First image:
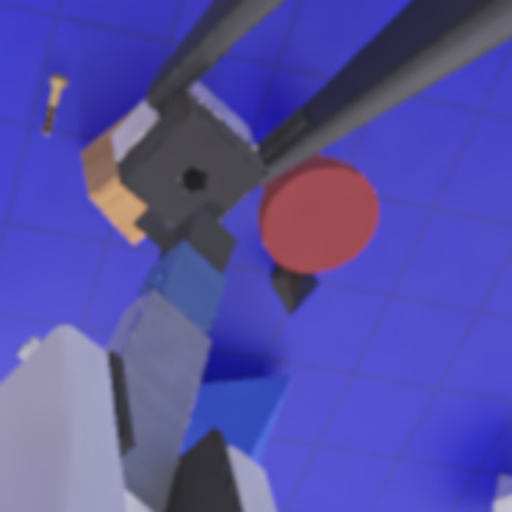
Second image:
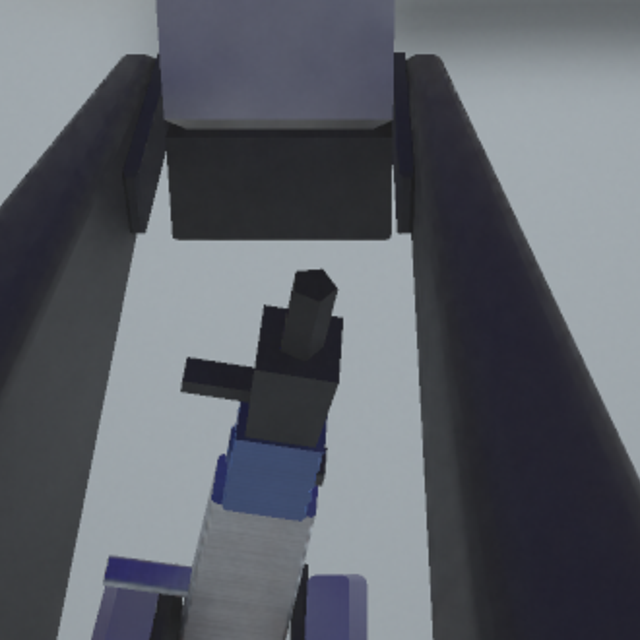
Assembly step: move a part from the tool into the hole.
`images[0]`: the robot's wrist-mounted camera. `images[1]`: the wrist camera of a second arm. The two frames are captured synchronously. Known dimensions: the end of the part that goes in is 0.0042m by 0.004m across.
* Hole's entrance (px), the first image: (194, 180)
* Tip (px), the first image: (212, 211)
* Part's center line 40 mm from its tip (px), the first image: (154, 359)
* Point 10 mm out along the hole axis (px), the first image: (201, 206)
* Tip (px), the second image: (314, 284)
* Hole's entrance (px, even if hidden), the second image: (287, 192)
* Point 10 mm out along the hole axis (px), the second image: (290, 290)
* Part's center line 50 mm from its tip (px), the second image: (246, 569)
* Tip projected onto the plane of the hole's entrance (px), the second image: (313, 194)
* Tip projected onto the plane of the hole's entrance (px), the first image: (204, 187)

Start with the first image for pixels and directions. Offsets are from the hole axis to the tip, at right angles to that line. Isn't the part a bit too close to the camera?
No

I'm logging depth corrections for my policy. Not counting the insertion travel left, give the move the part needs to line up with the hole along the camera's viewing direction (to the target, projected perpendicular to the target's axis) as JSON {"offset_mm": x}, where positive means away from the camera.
{"offset_mm": -1.8}

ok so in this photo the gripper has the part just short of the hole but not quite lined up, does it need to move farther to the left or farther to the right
farther to the left

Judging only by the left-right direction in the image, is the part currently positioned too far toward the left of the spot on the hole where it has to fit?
No

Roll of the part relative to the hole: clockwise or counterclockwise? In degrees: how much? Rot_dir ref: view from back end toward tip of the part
Counterclockwise, 1°

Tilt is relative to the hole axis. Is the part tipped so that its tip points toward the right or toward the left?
Its tip points toward the right.

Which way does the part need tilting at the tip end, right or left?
Left
